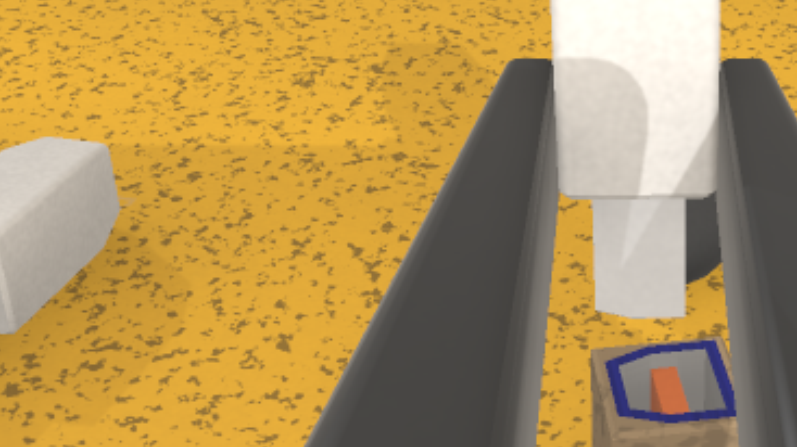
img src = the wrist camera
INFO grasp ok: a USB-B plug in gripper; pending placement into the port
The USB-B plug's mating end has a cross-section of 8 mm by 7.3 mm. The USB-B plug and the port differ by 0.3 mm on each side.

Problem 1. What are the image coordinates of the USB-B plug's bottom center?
x=639, y=293
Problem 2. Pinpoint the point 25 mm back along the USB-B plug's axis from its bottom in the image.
x=636, y=16
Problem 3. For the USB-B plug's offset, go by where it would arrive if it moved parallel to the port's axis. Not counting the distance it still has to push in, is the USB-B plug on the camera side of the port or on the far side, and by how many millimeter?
On the far side, 3.3 mm.
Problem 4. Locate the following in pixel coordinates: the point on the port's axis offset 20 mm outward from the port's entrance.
x=672, y=174
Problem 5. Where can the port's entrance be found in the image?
x=670, y=382
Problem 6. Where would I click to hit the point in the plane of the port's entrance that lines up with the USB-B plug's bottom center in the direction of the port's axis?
x=639, y=358
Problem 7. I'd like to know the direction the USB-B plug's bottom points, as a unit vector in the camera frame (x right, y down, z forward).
[0.01, 0.88, 0.47]
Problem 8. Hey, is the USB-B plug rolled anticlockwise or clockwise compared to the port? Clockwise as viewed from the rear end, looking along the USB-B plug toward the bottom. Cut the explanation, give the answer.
Clockwise
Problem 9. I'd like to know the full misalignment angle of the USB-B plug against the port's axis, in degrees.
1°
